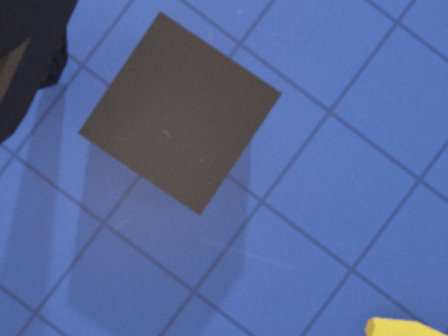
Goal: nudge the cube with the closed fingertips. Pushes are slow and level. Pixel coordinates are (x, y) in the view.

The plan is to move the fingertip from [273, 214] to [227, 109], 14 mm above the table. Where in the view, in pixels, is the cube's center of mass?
[175, 118]

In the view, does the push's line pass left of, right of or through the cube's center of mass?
Right of it

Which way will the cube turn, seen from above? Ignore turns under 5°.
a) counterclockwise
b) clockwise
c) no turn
a
